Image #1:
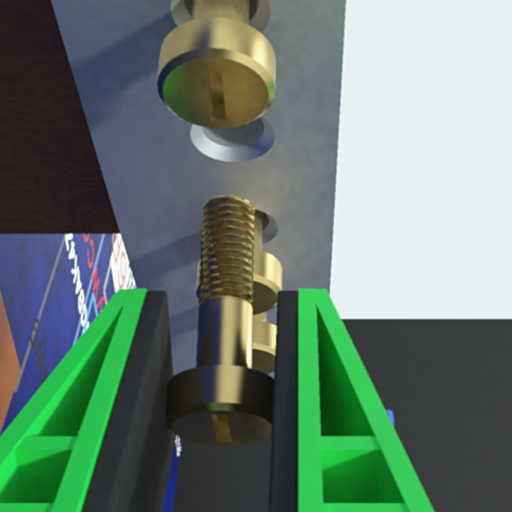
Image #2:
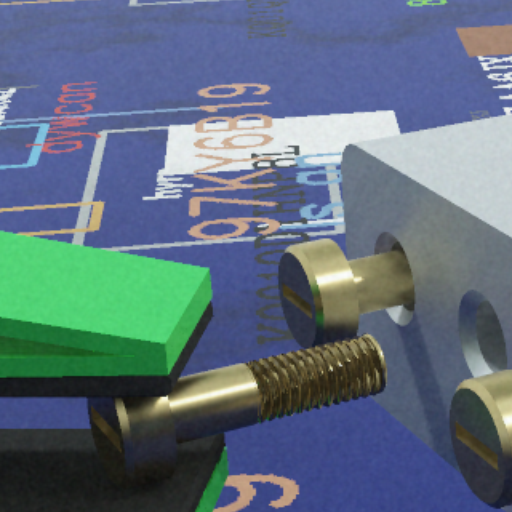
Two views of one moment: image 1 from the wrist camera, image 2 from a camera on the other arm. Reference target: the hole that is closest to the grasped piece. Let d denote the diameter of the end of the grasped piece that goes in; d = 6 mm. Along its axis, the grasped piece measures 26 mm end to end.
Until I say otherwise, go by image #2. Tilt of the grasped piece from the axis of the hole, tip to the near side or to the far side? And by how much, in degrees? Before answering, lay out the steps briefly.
If it were straight, the grasped piece would be seen about 69° from end-on
It's seen about 67° from end-on
Its tail end leans 69 - 67 = 2° to the near side, so its tip points to the far side
Final answer: 2 degrees to the far side

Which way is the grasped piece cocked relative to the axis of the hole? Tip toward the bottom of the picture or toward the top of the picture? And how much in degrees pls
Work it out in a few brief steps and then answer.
Tip at (374, 363)
20 mm back along its center line: (174, 411)
If it were straight, that would be at (173, 411)
The difference has a component of 0.0 px toward the bottom of the picture
At about 11.08 px/mm, that's 0.0 / 11.08 = 0.0 mm
Its tail end leans asin(0.0 / 20) = 0° that way
Final answer: 0 degrees

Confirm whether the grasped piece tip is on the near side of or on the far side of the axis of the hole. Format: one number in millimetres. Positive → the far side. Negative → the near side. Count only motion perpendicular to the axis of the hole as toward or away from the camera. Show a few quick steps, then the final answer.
Image #2: tip at (374, 363), hole at (482, 341)
Image #1: tip at (228, 208), hole at (232, 136)
Let g be the gap along the axis, d the offset away from image #2's camera, and s the offset downward in image #2
s ≈ -0.3 mm
In image #2 it looks 10.4 mm out along the axis: 0.91 g + 0.42 d = 10.4
In image #1 it looks 8.2 mm out along the axis: 0.78 g - 0.54 d + 0.32 s = 8.2
Solving: g = 11.1 mm, d = 0.7 mm
Final answer: 0.7
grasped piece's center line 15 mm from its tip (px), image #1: (225, 326)
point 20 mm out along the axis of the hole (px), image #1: (226, 279)
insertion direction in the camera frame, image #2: [0.88, -0.19, 0.44]
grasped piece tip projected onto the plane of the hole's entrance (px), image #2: (478, 338)
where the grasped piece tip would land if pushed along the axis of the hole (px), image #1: (232, 131)
